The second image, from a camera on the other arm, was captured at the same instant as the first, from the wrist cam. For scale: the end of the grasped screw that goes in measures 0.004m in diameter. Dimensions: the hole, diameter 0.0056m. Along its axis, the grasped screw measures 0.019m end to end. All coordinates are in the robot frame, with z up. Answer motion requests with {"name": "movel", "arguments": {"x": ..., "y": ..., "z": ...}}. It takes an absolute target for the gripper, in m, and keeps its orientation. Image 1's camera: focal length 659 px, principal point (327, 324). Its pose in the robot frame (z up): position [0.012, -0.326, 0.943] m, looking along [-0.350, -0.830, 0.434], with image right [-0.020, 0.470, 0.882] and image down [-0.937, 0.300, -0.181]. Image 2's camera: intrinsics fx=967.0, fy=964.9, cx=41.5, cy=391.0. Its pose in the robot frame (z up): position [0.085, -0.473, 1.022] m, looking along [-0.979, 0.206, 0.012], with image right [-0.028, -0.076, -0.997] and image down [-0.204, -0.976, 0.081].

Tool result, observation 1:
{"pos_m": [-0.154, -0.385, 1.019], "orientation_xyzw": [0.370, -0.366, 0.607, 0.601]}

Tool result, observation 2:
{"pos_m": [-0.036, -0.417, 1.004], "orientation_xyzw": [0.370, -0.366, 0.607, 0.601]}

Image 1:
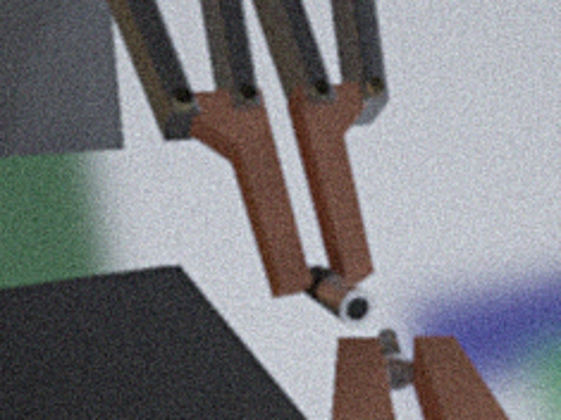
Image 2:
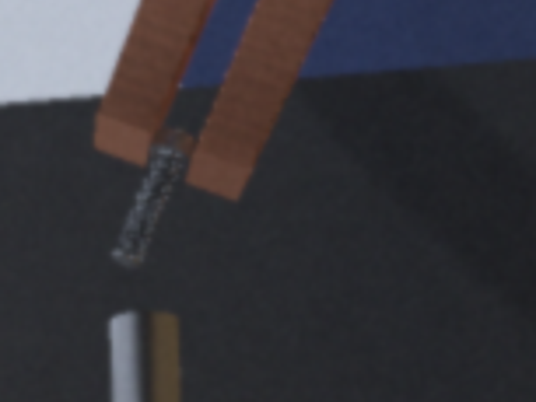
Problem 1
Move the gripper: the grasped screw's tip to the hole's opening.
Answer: {"name": "movel", "arguments": {"x": -0.033, "y": -0.426, "z": 1.003}}
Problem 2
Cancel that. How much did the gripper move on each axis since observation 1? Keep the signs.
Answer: [0.118, -0.032, -0.015]
